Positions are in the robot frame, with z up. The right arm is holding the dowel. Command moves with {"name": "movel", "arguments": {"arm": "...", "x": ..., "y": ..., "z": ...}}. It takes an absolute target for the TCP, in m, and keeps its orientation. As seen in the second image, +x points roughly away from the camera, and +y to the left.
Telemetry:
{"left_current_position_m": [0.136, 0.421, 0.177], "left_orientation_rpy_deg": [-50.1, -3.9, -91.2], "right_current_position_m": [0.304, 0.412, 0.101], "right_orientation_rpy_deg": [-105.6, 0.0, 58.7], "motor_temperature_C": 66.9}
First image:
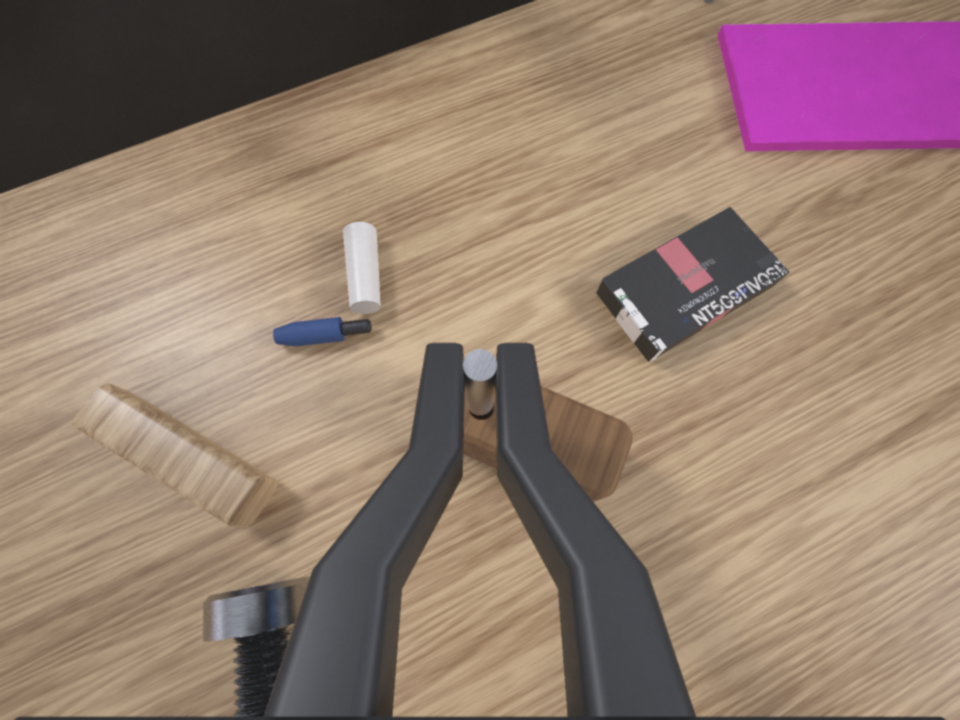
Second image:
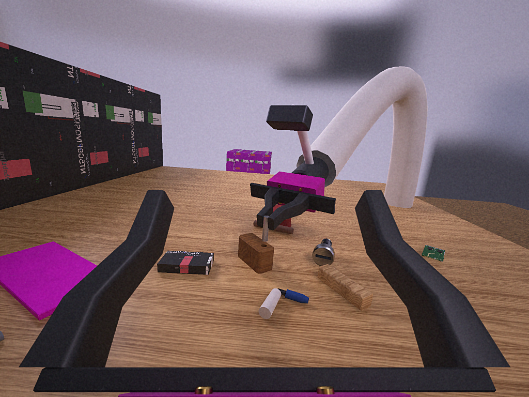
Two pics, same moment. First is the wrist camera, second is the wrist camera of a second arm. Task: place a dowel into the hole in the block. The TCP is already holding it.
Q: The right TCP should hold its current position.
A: {"name": "movel", "arguments": {"arm": "right", "x": 0.304, "y": 0.412, "z": 0.101}}
